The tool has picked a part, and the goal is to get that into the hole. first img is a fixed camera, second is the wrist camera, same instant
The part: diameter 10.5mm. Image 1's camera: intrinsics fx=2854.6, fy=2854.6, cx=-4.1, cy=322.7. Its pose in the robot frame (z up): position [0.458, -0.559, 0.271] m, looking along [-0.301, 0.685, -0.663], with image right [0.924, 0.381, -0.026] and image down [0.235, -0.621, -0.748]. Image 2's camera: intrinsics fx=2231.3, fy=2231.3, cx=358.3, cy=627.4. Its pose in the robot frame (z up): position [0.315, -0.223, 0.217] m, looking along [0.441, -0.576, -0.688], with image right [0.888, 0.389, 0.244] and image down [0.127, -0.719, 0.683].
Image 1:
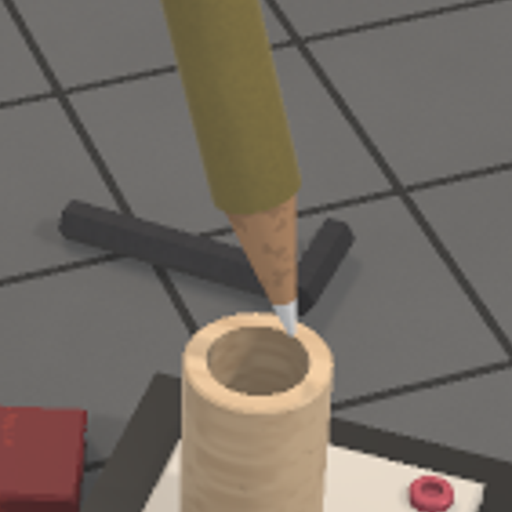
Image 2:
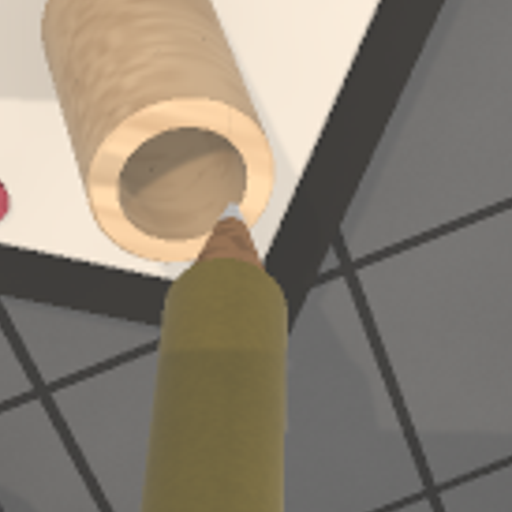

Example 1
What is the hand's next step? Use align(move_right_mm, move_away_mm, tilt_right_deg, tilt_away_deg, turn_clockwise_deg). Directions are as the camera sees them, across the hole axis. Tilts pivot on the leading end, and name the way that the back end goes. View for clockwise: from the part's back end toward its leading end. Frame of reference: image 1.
align(-3.8, -0.2, 14, -7, 0)
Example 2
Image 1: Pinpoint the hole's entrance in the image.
[258, 360]
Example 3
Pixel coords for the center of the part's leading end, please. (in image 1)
[292, 333]
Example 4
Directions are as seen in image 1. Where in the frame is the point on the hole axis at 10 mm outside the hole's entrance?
[261, 296]
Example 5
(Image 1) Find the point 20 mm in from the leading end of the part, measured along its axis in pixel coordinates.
[256, 190]
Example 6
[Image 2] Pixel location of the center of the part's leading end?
[232, 208]
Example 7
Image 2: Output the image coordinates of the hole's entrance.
[182, 185]
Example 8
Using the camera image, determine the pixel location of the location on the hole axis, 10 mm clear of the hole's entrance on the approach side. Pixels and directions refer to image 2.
[203, 246]
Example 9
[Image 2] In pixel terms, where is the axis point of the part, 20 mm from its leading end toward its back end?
[225, 312]
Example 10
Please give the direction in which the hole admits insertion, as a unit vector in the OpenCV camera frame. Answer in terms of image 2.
[-0.24, -0.68, 0.69]
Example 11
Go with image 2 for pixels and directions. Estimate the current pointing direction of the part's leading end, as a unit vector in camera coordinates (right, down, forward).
[-0.01, -0.59, 0.81]
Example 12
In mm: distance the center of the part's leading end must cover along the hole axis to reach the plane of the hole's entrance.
4.4 mm
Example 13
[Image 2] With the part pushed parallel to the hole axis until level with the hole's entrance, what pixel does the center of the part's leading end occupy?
[223, 181]
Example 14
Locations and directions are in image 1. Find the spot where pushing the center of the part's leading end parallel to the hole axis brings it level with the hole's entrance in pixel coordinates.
[290, 360]
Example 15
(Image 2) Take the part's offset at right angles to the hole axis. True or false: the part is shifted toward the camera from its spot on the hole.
False
